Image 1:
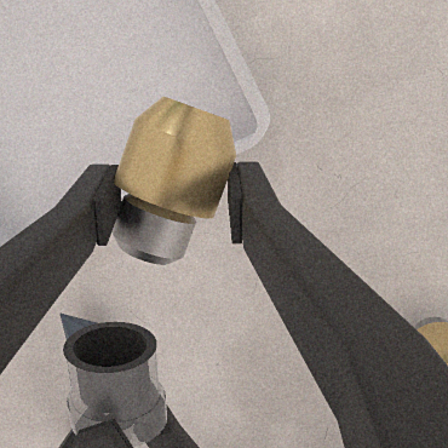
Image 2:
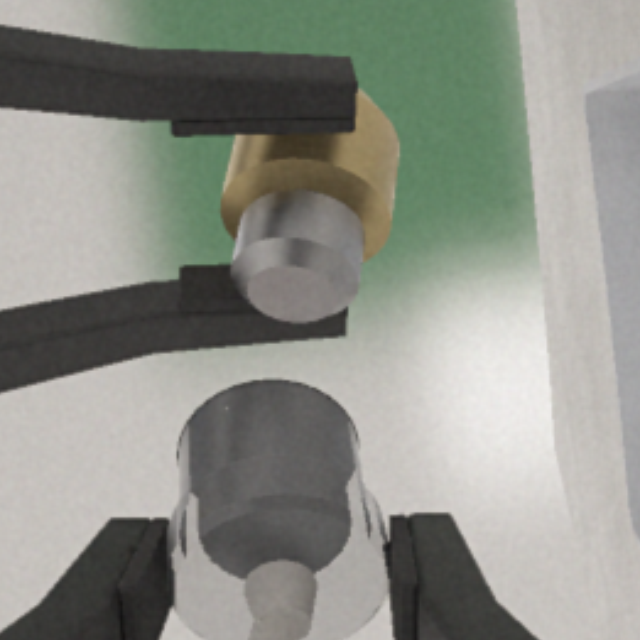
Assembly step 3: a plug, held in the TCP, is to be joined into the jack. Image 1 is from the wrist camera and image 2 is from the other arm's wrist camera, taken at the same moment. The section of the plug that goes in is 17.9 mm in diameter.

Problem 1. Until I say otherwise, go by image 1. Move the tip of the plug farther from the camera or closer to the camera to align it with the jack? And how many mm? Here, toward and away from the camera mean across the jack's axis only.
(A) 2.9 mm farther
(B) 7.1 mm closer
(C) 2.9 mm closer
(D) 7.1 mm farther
C
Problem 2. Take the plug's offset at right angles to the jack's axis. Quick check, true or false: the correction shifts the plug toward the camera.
True
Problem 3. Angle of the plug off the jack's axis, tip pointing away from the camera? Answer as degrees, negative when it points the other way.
-7.9
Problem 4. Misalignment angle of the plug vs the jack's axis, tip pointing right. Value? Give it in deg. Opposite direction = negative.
-22.5
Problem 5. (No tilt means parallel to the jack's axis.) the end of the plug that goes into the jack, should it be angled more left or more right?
right
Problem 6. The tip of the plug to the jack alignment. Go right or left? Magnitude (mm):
10.1 mm left
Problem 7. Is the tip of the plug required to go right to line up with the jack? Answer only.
no
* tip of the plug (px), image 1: [144, 253]
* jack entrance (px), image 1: [109, 345]
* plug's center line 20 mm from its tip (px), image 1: [172, 173]
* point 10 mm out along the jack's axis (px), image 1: [106, 310]
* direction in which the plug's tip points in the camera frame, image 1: [-0.34, 0.94, 0.06]
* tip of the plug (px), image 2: [292, 294]
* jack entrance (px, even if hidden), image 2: [268, 454]
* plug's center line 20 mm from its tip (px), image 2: [310, 188]
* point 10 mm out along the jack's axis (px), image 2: [264, 407]
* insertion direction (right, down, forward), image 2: [0.13, 0.65, -0.75]
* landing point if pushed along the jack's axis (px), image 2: [304, 391]
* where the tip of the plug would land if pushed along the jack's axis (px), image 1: [150, 336]
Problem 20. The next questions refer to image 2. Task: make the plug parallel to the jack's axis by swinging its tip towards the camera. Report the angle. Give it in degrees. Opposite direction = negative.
20.4
